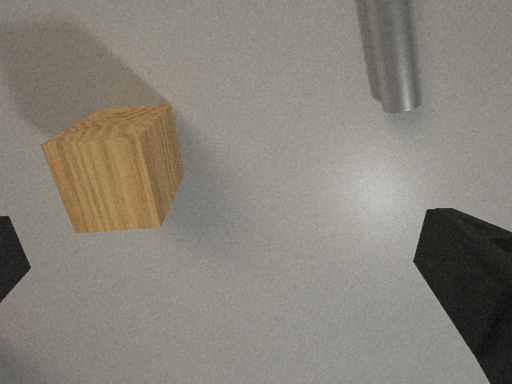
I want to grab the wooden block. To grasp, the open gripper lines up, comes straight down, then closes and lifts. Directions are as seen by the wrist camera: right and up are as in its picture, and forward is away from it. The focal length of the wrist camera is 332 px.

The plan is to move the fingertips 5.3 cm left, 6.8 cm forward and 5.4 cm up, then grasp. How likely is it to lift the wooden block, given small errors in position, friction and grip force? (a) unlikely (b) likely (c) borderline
c

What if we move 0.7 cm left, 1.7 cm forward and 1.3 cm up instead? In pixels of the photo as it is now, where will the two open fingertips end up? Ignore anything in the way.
(39, 193) and (371, 187)
